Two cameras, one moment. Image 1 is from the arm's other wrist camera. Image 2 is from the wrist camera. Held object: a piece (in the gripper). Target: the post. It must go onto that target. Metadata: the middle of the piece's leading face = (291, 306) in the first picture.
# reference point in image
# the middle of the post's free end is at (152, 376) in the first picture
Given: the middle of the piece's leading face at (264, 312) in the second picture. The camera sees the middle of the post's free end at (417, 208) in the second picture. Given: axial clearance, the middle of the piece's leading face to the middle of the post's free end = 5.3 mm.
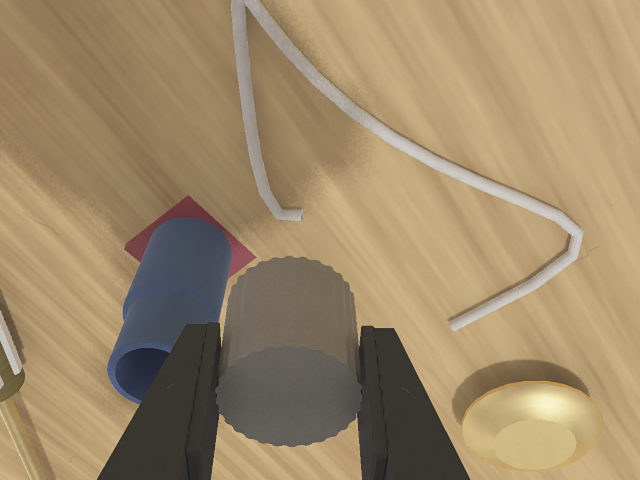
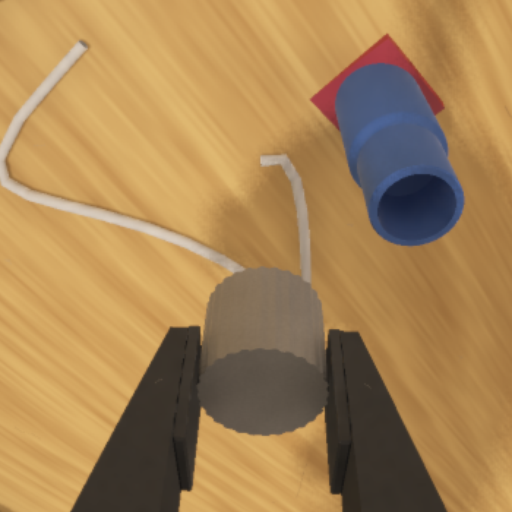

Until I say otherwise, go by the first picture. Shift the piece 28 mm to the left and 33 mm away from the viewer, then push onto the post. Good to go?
No. Tilt the piece's rear end 2° to the left and 3° toward the viewer, pivoting on its leading end. Then make that move, and guide it straight on.
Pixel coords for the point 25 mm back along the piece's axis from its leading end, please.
(289, 394)
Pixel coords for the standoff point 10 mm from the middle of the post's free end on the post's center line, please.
(143, 406)
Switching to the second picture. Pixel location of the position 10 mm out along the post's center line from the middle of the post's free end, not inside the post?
(426, 235)
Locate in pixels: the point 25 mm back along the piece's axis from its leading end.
(262, 390)
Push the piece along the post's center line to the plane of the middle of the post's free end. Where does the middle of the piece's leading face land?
(264, 297)
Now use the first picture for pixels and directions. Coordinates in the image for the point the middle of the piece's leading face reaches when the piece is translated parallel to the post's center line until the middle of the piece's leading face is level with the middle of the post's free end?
(292, 292)
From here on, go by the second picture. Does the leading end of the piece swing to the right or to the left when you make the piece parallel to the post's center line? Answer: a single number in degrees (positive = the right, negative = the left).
-1
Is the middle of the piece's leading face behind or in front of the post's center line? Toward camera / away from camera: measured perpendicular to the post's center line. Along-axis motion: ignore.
behind
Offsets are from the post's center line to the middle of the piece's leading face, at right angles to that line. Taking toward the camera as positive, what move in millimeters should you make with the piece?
19 mm
